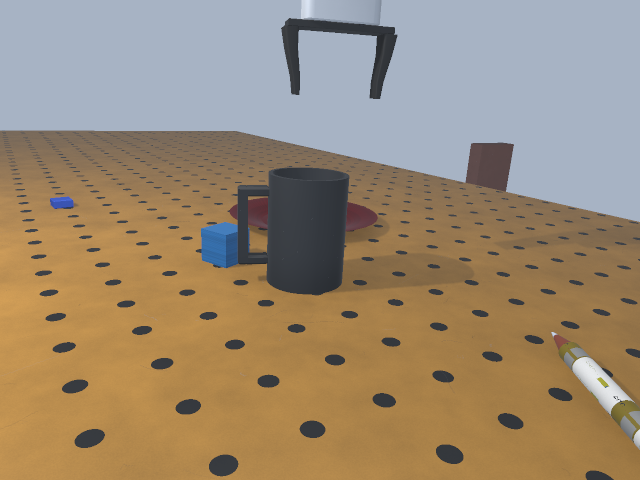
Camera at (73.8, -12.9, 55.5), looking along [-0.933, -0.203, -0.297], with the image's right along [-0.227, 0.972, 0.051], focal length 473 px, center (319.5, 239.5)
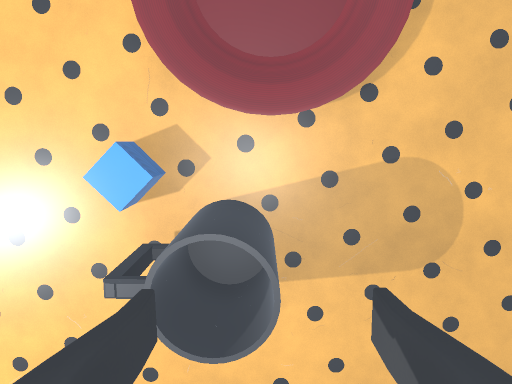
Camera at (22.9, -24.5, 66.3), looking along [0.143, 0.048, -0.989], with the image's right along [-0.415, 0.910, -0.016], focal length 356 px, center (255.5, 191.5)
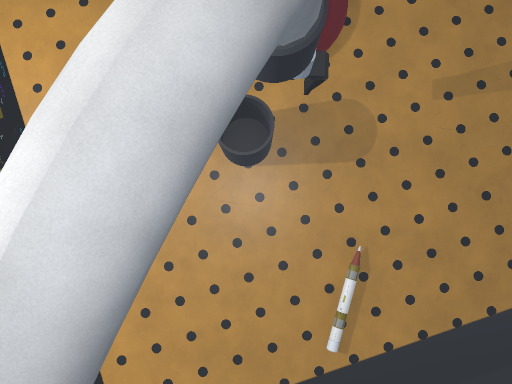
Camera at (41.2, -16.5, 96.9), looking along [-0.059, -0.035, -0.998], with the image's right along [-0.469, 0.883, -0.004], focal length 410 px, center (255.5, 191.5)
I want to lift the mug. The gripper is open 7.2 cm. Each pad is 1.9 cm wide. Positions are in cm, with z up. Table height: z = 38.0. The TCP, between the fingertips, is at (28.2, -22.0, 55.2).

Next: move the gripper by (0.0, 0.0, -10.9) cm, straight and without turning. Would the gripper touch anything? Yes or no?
Yes

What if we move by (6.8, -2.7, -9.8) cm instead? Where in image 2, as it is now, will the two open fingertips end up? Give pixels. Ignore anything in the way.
(121, 313) and (235, 313)

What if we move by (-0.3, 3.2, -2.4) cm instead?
(248, 311) and (427, 311)
